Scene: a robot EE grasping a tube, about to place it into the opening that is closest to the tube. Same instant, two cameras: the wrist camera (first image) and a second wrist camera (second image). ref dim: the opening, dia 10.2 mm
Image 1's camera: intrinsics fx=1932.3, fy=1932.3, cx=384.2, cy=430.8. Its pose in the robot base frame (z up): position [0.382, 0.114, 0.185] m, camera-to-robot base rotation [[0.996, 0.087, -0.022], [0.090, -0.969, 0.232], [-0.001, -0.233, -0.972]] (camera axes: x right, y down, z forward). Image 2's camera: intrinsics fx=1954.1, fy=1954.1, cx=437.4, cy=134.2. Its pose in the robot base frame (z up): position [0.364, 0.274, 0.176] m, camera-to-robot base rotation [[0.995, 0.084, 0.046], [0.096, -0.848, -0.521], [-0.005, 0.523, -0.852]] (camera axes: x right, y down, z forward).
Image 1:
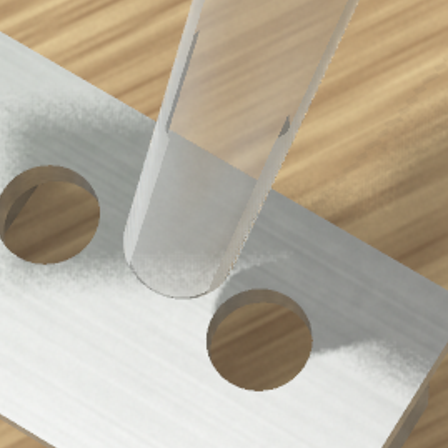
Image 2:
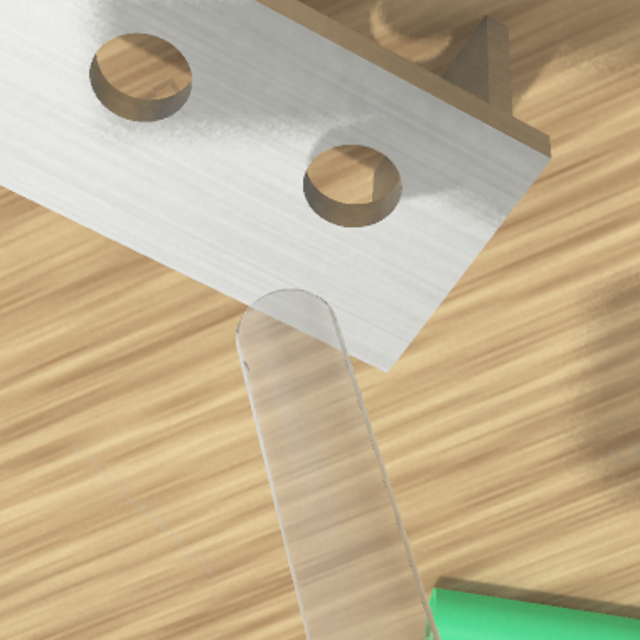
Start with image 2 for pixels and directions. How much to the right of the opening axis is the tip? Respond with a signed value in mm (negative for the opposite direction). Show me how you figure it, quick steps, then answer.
Tip at (285, 327), opening at (352, 186)
Gap along the axis ≈ 24.7 mm
Pushed straight in, it lands at (302, 180)
Its miss has a component of 50.3 px to the left
Scale that way ≈ 9.79 px/mm
Offset = 50.3 / 9.79 = 5.1 mm
So: -5.1

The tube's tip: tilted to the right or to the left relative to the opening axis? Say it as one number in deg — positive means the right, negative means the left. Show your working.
Tip at (285, 327)
30 mm back along its center line: (346, 545)
If it were straight, that would be at (258, 559)
The difference has a component of 87.0 px to the right
At about 12.76 px/mm, that's 87.0 / 12.76 = 6.8 mm
Its rear end leans asin(6.8 / 30) = 13° that way, so its tip points to the left
So: -13

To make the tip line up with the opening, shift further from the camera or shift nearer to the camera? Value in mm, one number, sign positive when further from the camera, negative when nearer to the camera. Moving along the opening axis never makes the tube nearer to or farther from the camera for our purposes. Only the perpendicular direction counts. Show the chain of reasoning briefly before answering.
Image 2: tip at (285, 327), opening at (352, 186)
Image 1: tip at (179, 248), opening at (259, 339)
Let g be the gap along the axis, d the offset away from image 2's camera, and s the offset to the right in image 2
s ≈ -5.1 mm
In image 2 it looks 13.3 mm out along the axis: 0.55 g + 0.84 d + 0.02 s = 13.3
In image 1 it looks 8.8 mm out along the axis: 0.29 g - 0.9 d - 0.32 s = 8.8
Solving: g = 24.5 mm, d = -0.1 mm
So: 0.1

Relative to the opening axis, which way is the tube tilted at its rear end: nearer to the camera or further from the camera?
Nearer

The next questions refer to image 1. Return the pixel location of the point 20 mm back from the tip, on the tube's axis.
(214, 156)

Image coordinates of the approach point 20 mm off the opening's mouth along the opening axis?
(244, 274)

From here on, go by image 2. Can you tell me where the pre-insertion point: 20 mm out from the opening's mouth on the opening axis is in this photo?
(343, 303)

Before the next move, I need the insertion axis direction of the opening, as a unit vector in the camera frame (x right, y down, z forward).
[0.00, -0.52, 0.85]

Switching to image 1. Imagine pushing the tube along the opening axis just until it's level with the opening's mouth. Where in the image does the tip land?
(206, 332)

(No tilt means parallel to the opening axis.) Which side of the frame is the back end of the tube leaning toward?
Right
